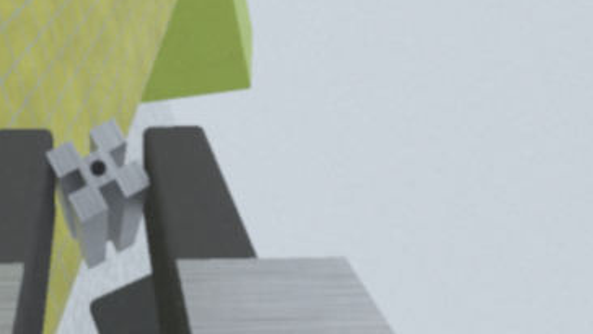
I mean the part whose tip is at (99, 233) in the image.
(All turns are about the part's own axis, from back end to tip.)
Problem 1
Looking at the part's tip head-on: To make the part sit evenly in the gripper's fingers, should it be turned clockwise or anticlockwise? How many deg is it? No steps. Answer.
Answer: anticlockwise, 28°
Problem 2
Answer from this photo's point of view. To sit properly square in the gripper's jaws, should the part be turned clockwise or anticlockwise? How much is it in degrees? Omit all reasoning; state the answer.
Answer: clockwise, 28°
